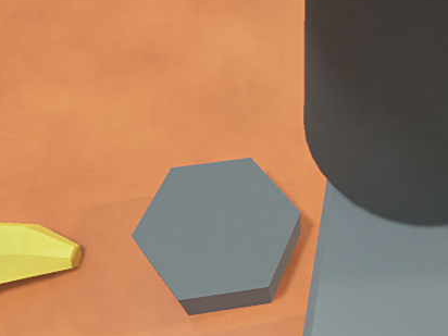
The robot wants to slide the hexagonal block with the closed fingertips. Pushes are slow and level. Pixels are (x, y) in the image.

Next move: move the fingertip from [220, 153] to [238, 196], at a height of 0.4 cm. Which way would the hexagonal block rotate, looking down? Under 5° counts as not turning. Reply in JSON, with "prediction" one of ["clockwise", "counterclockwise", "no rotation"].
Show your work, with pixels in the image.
In the image, it goes mostly down.
The center of mass is at [220, 234]. Projected to the push's height, it's at [222, 240].
The push's line passes right of the center of mass.
Pushing down, right of the center of mass, turns it clockwise.
Answer: {"prediction": "clockwise"}
